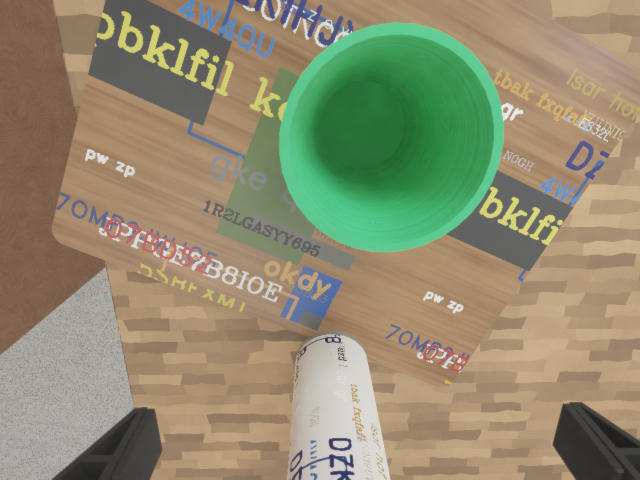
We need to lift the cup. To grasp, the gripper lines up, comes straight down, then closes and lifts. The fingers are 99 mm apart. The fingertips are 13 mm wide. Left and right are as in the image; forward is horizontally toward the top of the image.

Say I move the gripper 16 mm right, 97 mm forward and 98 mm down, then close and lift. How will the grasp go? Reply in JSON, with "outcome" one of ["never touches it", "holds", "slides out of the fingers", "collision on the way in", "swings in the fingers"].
{"outcome": "slides out of the fingers"}

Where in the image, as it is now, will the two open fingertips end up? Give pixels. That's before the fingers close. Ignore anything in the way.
(257, 42) and (508, 40)

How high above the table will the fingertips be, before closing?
76 mm
